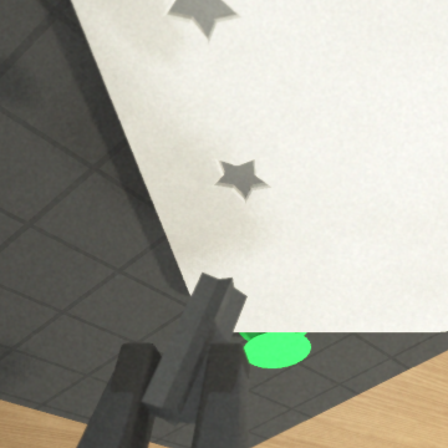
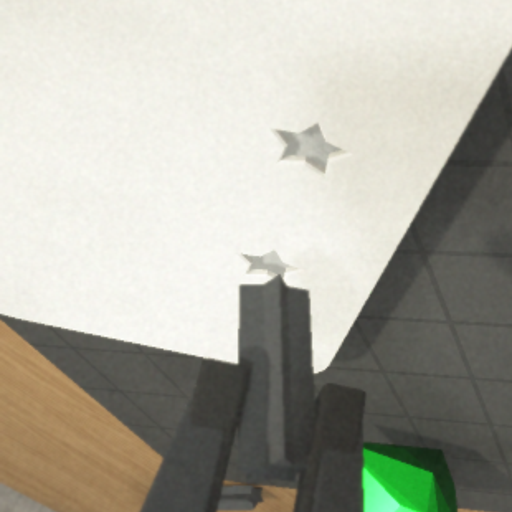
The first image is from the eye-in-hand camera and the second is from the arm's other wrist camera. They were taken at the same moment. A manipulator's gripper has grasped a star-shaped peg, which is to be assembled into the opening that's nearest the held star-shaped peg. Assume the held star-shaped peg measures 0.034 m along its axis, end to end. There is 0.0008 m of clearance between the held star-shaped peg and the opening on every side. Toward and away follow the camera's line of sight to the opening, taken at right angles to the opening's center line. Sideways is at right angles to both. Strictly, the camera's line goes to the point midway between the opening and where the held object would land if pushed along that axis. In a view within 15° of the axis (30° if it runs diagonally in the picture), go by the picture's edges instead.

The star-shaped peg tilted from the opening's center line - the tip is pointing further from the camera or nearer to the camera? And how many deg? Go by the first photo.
Nearer, 6°

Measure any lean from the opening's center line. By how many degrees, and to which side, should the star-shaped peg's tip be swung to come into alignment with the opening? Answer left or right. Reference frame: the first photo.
10 degrees, left

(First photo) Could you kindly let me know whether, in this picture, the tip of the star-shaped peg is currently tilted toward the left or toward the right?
The tip is tilted toward the right.

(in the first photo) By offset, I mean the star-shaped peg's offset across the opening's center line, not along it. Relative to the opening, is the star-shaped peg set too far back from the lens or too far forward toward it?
Too far back from the lens, 1.7 mm.

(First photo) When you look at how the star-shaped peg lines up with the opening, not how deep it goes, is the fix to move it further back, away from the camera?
No

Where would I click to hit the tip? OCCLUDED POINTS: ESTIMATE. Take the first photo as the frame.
(222, 287)

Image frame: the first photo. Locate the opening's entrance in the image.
(239, 179)

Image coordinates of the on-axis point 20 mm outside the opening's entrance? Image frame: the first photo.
(228, 231)

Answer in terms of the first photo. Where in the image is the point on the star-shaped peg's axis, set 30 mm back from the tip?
(173, 399)

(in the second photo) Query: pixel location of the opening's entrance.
(309, 150)

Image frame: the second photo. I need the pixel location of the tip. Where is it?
(272, 293)

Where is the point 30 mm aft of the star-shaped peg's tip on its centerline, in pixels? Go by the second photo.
(275, 450)

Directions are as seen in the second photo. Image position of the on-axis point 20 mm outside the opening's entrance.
(291, 226)

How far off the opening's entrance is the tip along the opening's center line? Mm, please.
36.9 mm

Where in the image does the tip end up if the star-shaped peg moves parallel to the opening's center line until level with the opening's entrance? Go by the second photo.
(308, 143)

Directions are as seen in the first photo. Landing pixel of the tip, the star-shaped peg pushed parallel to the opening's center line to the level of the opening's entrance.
(242, 185)
